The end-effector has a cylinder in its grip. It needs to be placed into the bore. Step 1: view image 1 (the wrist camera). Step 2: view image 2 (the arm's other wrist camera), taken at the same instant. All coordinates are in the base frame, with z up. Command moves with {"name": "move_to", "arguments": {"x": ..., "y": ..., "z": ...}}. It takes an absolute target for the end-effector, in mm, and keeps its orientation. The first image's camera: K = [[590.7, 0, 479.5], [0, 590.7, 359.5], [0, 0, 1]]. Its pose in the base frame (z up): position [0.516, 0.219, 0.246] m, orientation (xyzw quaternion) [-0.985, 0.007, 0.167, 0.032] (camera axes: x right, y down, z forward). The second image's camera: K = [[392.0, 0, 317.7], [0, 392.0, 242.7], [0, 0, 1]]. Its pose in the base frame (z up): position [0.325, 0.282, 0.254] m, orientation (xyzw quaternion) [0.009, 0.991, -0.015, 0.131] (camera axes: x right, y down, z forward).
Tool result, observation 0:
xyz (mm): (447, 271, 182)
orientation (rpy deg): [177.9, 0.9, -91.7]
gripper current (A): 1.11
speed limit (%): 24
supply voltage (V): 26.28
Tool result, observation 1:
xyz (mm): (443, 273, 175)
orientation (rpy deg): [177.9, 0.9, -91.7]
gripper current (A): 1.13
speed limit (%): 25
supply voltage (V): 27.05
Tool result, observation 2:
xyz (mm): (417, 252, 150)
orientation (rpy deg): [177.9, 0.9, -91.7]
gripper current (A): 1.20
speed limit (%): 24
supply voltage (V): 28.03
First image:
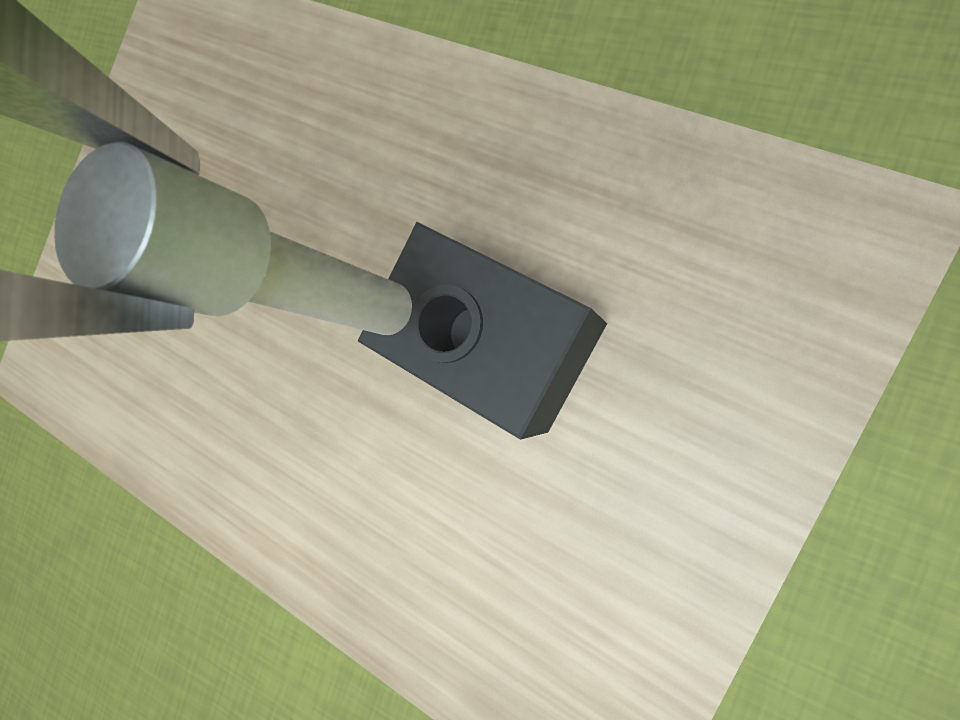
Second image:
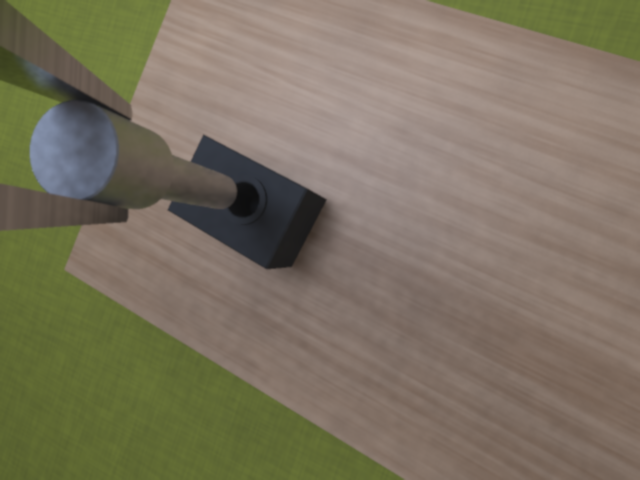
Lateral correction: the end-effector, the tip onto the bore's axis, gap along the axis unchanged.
{"name": "move_to", "arguments": {"x": 422, "y": 251, "z": 150}}
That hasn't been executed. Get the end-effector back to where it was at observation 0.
{"name": "move_to", "arguments": {"x": 447, "y": 271, "z": 182}}
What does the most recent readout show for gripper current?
1.20 A
